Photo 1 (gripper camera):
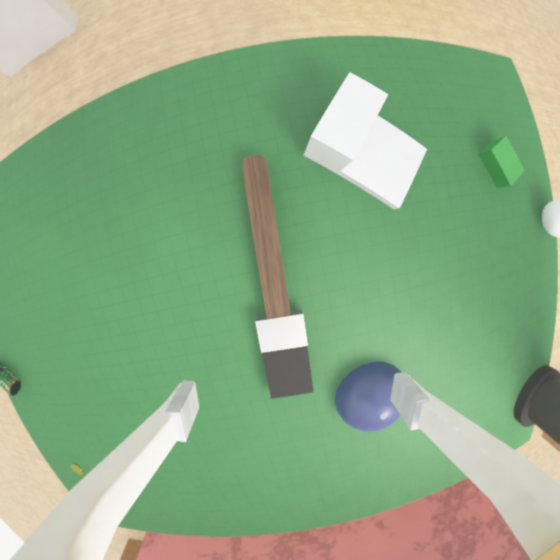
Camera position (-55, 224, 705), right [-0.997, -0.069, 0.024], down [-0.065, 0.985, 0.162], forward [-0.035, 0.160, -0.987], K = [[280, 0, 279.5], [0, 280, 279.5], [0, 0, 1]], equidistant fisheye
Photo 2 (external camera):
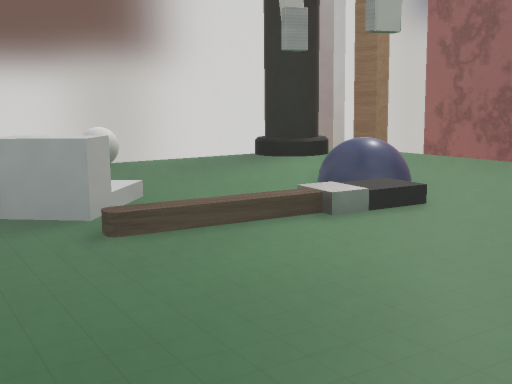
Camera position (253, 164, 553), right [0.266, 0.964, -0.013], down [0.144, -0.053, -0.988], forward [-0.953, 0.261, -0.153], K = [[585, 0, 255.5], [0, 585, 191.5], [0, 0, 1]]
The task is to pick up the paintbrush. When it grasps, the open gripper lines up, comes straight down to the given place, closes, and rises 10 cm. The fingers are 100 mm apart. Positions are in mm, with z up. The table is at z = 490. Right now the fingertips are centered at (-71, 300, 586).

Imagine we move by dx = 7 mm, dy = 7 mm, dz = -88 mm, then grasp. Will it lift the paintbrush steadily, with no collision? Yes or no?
Yes

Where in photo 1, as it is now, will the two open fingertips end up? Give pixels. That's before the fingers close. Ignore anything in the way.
(216, 342) and (341, 340)

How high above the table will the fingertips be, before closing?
9 mm

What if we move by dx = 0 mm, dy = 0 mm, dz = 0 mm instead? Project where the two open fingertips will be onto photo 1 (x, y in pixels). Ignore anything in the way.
(197, 394) and (391, 386)

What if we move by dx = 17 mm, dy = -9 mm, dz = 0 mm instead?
(164, 375) and (365, 373)

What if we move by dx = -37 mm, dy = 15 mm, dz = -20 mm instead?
(269, 402) and (426, 387)

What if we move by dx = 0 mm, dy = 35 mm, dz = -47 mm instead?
(215, 401) and (357, 396)

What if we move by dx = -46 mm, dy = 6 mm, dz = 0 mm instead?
(288, 411) and (457, 389)

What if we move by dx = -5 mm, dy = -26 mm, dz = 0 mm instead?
(204, 350) and (410, 342)

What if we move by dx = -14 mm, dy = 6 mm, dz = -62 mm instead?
(238, 357) and (376, 351)

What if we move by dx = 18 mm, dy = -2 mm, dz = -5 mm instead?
(166, 382) and (357, 381)
